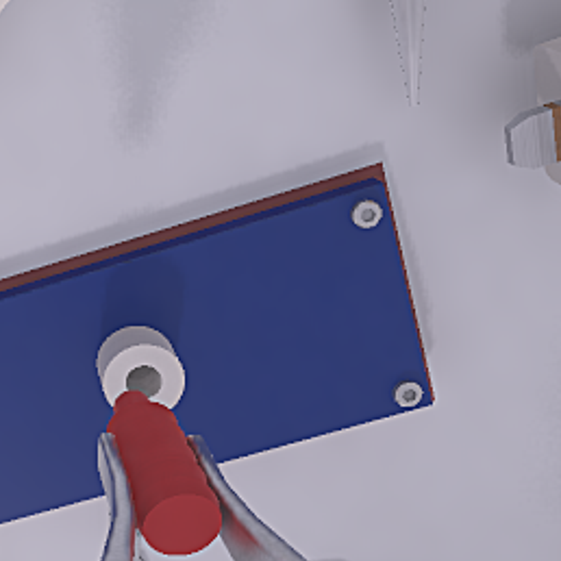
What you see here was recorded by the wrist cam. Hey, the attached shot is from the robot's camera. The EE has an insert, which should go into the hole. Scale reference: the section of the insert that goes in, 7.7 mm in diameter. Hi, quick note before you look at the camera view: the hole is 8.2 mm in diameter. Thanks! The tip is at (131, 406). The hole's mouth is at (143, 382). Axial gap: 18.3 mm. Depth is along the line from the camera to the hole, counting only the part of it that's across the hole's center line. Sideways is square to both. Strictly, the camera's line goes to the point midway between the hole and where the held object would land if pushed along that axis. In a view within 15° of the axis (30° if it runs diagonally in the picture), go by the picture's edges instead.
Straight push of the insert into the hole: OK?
Not yet. Move the insert 4.2 mm to the right and 5.2 mm further from the camera. Then slide it straight in.
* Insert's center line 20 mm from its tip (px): (152, 455)
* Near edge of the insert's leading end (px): (125, 390)
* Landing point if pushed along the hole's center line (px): (118, 368)
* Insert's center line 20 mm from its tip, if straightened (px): (149, 456)
